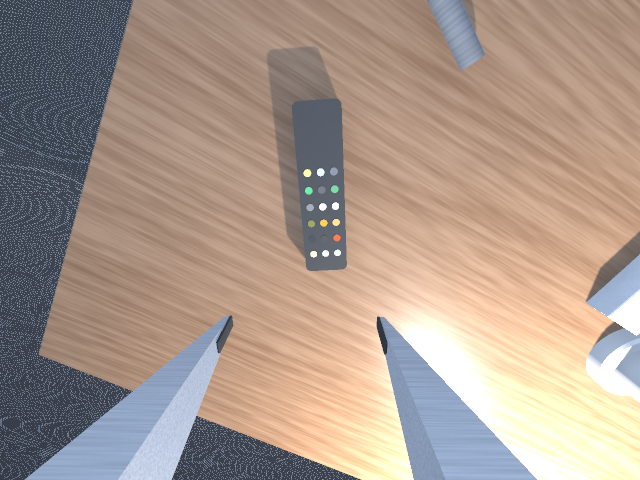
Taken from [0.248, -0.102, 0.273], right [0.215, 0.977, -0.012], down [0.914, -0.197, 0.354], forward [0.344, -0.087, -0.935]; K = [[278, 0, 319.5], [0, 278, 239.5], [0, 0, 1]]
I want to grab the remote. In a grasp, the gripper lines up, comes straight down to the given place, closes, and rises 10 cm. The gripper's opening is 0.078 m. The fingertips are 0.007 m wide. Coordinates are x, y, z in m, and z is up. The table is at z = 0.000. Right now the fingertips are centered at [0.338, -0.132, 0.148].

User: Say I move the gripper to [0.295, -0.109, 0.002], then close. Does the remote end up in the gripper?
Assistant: Yes.
